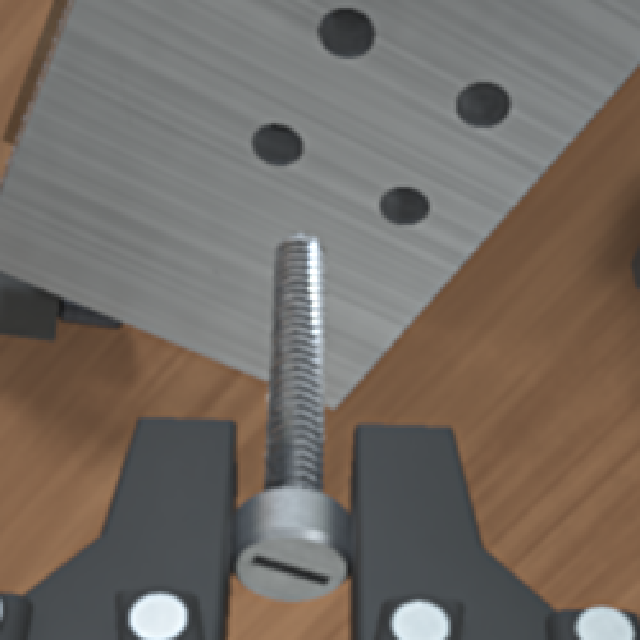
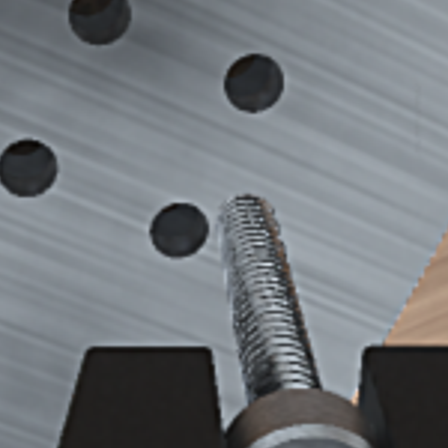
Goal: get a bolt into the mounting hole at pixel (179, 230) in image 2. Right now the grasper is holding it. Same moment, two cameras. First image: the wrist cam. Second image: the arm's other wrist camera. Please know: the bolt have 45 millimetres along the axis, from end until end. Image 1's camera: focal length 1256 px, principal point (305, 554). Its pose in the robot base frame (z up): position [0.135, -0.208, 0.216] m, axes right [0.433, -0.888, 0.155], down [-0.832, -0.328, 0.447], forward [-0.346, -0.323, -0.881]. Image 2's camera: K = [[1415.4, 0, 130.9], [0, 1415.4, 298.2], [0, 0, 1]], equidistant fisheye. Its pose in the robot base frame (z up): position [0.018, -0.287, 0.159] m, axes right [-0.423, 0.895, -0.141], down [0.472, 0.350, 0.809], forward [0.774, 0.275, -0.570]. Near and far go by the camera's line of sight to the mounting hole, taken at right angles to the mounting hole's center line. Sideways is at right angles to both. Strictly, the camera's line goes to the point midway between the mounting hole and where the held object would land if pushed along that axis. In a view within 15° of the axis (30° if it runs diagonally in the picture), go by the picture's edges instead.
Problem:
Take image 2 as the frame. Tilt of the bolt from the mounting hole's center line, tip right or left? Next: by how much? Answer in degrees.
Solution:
7 deg right

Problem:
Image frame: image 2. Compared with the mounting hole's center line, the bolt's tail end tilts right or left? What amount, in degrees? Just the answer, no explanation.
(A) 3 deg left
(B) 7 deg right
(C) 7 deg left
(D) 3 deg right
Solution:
C

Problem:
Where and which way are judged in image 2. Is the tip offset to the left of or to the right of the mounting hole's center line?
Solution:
right

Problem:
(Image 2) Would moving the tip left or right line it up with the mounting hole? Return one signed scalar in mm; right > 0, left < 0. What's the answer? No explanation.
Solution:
-6.6

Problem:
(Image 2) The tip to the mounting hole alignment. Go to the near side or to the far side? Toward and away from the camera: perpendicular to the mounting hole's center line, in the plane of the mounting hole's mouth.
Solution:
far side

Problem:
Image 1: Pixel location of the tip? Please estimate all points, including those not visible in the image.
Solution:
(300, 252)

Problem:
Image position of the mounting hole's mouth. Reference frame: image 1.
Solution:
(346, 33)

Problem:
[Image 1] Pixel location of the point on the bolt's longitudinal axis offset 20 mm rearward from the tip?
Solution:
(296, 378)

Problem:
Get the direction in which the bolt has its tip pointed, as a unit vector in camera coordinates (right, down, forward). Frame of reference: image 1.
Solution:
[0.02, -0.80, 0.60]

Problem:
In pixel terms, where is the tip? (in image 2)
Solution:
(245, 219)

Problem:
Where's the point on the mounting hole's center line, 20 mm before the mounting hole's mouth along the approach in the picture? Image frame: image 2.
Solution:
(209, 300)

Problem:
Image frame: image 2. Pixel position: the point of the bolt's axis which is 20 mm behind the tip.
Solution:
(268, 321)

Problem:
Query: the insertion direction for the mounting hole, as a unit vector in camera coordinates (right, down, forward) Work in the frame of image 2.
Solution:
[-0.12, -0.40, 0.91]

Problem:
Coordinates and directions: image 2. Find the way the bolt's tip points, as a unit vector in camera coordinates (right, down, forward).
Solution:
[-0.02, -0.47, 0.88]

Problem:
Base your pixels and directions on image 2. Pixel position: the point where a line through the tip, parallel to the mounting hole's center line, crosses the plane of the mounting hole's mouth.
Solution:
(200, 140)

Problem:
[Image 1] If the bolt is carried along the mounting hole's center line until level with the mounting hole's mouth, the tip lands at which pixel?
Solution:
(324, 107)

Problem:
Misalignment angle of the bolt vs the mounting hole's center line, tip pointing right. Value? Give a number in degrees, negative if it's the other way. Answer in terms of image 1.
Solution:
-5

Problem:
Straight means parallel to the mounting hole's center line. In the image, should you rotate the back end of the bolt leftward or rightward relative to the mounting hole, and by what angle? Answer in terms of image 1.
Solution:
Leftward, 5°
